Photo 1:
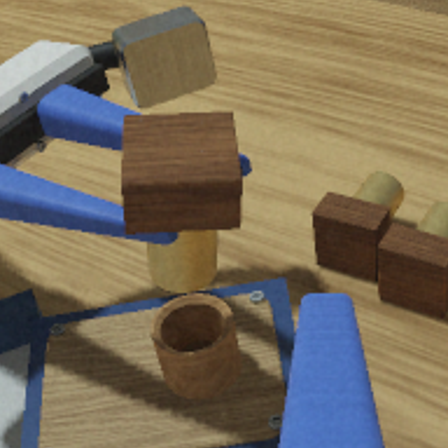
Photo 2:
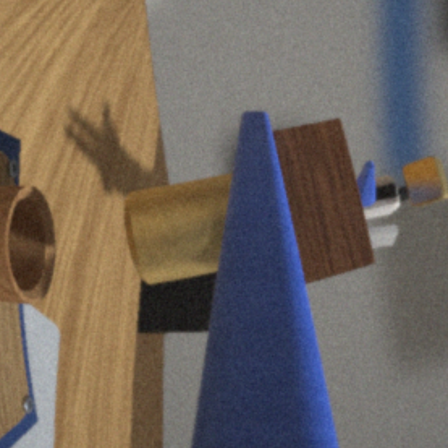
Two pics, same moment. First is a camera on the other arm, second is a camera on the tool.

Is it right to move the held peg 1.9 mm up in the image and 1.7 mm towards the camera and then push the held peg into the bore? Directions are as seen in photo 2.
No. That move goes the wrong way. Tilt the held peg's rear end 9 deg down in the image and 4 deg towards the camera, pivoting on its tip. Shift the held peg 1.9 mm down in the image and 1.7 mm towards the camera. Then push it straight in.
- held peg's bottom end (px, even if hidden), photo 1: [183, 271]
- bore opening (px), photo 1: [191, 323]
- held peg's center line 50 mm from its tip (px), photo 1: [180, 162]
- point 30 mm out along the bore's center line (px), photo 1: [177, 266]
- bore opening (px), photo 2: [33, 245]
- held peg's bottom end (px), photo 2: [133, 239]
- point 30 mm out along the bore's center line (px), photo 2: [137, 246]
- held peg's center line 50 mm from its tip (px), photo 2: [312, 202]
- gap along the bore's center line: 28.7 mm
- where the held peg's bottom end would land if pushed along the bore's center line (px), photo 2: [35, 238]
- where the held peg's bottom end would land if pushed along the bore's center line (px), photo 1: [196, 325]

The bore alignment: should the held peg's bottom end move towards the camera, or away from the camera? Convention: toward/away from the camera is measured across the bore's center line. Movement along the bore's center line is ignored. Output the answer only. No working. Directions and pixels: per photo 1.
away

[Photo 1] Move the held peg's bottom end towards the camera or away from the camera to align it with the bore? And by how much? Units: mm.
away, 1.9 mm

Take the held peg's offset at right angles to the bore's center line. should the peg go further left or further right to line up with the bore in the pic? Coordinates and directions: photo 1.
further left

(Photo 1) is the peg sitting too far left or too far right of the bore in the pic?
too far right
